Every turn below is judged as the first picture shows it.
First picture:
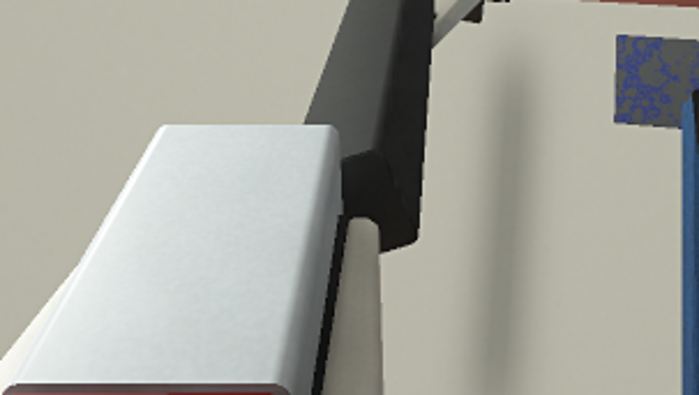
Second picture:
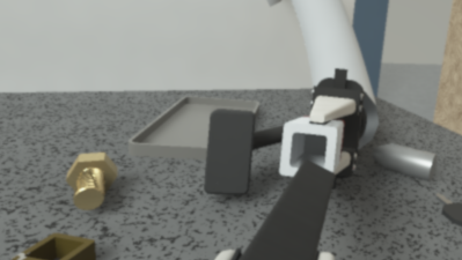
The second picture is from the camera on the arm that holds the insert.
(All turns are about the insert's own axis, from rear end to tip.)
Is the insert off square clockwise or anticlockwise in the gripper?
anticlockwise
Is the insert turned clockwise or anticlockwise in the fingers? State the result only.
anticlockwise
